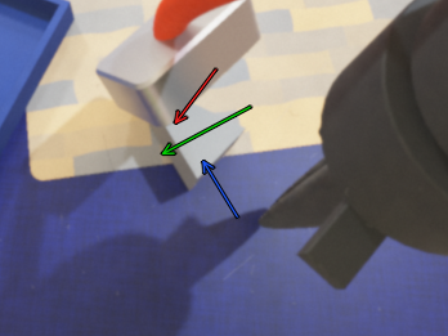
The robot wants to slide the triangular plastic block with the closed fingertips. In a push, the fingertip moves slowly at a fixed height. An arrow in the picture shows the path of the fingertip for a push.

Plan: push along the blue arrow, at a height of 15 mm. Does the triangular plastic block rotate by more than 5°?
No
